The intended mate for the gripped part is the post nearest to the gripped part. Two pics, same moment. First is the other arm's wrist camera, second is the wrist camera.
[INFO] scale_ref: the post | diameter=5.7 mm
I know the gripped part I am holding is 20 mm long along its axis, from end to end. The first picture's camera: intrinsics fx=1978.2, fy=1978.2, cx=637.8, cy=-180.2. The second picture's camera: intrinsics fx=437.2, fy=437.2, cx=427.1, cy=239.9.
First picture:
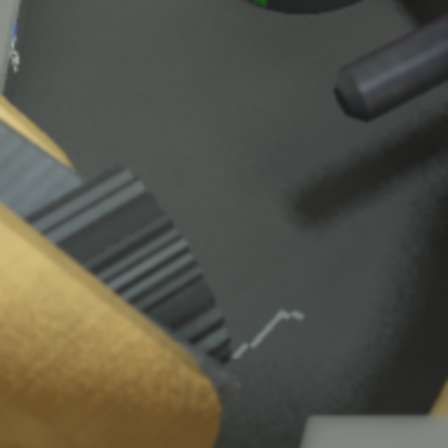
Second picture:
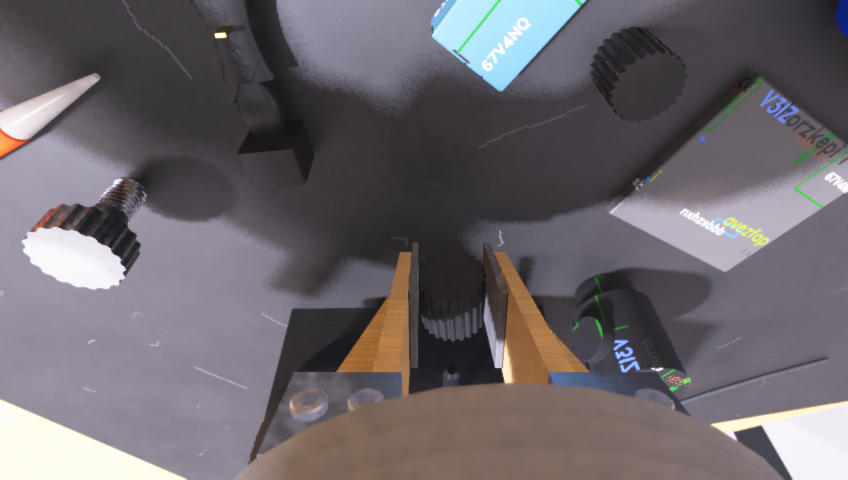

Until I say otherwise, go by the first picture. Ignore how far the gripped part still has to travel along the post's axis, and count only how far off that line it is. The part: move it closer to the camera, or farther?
Closer

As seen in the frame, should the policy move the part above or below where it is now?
Above

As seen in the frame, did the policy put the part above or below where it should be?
Below

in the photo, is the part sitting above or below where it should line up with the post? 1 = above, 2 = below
2

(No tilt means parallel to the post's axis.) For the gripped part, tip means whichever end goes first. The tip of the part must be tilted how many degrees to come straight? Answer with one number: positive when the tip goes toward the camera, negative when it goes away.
+3°

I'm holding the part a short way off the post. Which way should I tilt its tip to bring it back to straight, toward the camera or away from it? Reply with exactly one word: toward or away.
toward

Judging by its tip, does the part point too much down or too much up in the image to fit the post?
up

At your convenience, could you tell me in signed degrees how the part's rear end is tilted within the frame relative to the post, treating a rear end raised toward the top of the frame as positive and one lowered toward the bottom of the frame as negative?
-3°

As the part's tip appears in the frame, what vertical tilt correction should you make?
Tip tilted down
